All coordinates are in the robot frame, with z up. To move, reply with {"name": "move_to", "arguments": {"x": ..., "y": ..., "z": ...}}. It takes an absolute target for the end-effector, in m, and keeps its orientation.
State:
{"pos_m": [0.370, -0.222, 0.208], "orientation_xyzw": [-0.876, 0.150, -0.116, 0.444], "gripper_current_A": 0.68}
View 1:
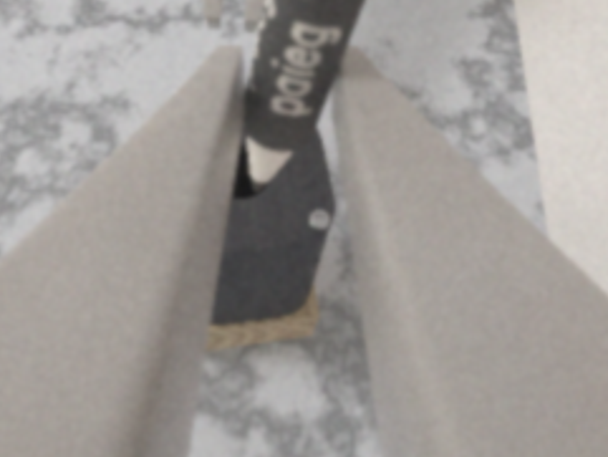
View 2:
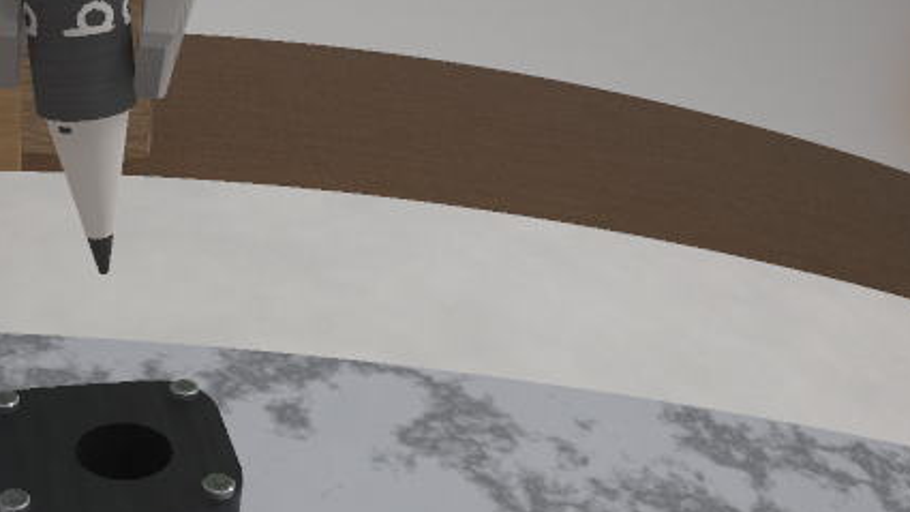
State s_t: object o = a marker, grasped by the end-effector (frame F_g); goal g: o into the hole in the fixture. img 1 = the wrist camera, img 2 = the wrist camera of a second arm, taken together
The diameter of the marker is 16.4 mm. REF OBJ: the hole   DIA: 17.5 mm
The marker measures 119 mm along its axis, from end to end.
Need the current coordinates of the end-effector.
[0.370, -0.222, 0.208]

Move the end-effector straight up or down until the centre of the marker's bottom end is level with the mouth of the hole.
{"name": "move_to", "arguments": {"x": 0.370, "y": -0.222, "z": 0.181}}

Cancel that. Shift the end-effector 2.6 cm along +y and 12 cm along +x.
{"name": "move_to", "arguments": {"x": 0.490, "y": -0.196, "z": 0.208}}

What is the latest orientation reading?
[-0.876, 0.150, -0.116, 0.444]
